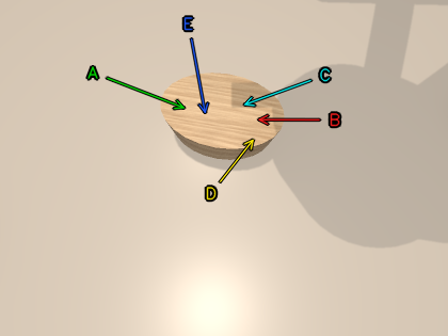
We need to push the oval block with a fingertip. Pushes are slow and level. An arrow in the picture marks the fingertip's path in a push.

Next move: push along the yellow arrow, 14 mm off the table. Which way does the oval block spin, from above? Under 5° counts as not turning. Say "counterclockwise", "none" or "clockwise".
counterclockwise
